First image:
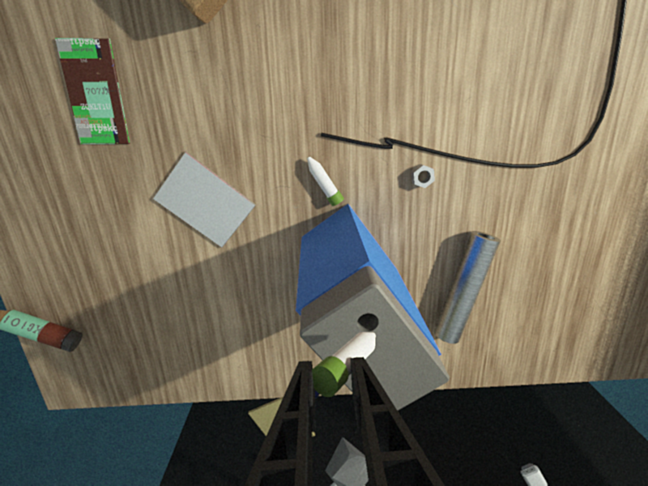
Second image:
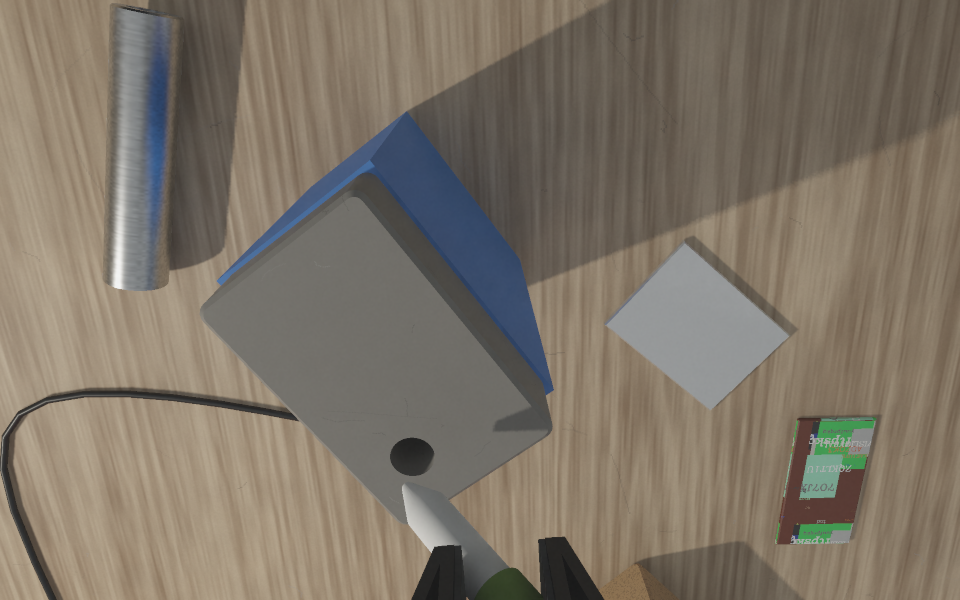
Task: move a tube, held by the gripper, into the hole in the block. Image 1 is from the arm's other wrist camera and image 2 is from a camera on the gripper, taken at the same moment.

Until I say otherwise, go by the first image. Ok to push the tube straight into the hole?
No. Tilt the tube's tail end 30° right and 18° to the far side, pivoting on its leading end. Move the tube 0.8 mm left. Then push it straight in.
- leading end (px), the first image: (372, 335)
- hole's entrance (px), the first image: (367, 322)
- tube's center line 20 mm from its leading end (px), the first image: (352, 353)
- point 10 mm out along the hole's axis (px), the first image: (371, 334)
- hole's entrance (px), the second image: (412, 457)
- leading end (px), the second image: (406, 486)
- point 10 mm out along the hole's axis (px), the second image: (409, 481)
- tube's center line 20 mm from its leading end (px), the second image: (455, 543)
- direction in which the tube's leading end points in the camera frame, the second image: [-0.58, -0.41, 0.70]
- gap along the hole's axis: 11.0 mm
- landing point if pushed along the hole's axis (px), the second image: (409, 459)
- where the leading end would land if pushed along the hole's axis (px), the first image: (369, 321)
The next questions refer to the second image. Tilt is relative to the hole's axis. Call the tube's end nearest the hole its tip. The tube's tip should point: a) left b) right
b
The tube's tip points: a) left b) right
a
